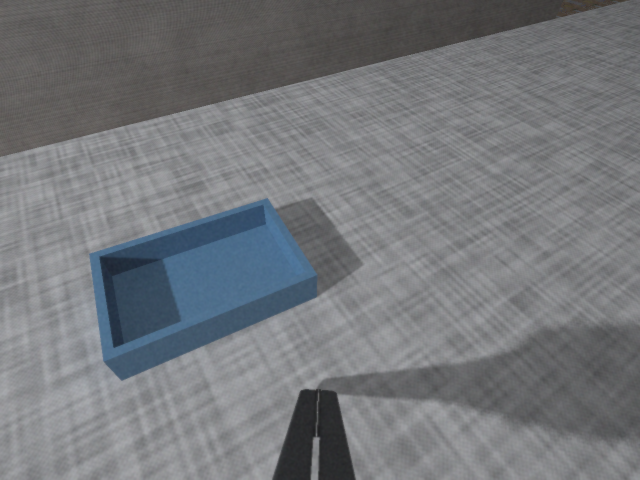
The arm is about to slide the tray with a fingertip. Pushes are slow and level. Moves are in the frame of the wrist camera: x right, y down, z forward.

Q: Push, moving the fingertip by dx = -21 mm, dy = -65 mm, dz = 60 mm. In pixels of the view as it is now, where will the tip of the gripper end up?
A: [280, 231]

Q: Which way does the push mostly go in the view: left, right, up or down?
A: up

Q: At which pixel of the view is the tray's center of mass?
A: [206, 279]

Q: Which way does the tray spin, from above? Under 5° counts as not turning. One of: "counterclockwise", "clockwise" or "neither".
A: counterclockwise

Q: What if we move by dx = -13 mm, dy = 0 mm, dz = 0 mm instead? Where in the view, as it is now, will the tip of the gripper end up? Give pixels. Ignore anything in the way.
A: [284, 393]

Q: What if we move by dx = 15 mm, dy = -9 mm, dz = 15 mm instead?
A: [353, 357]
